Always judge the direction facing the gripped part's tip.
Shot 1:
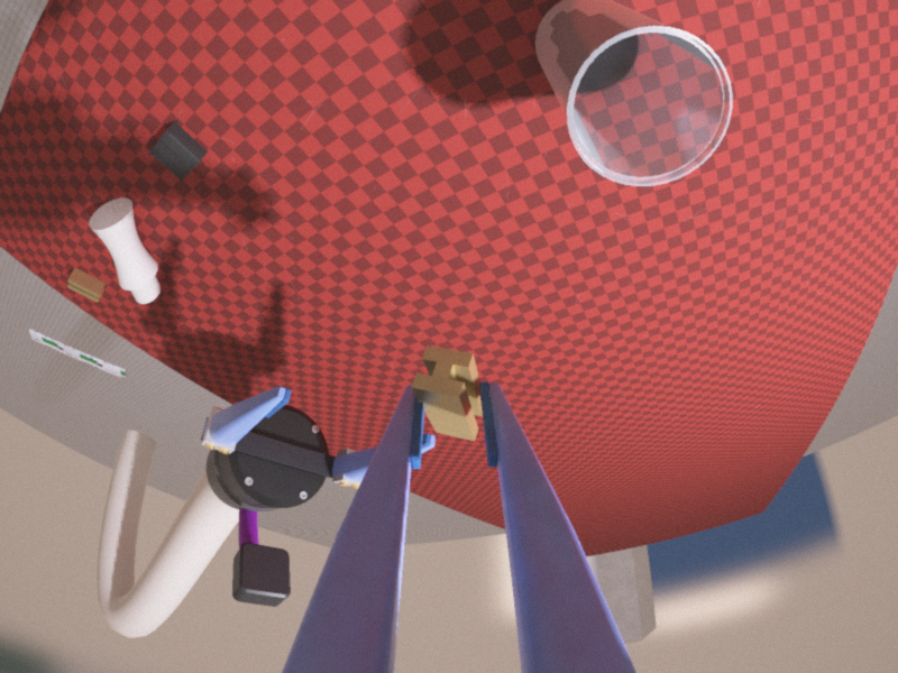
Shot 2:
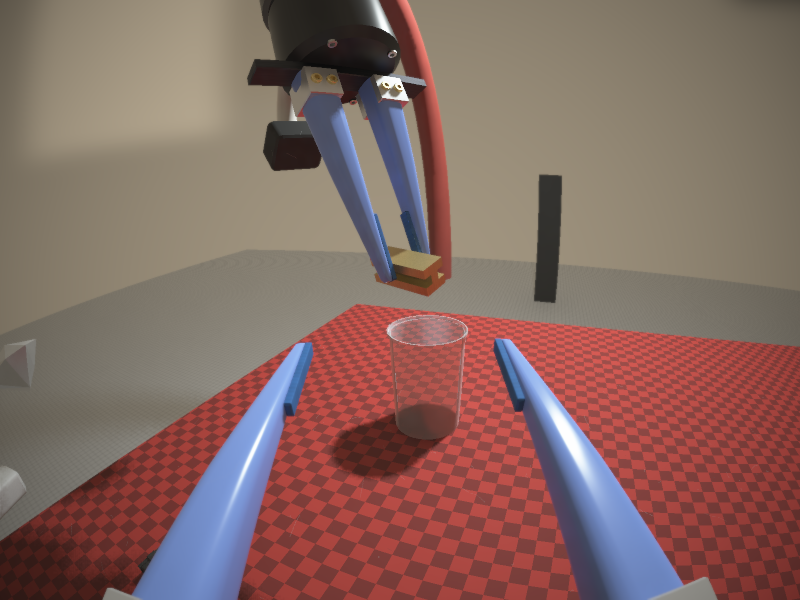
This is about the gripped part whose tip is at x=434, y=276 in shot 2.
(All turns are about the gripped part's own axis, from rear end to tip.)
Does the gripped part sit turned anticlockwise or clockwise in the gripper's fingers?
Anticlockwise

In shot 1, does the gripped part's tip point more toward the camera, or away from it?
Away
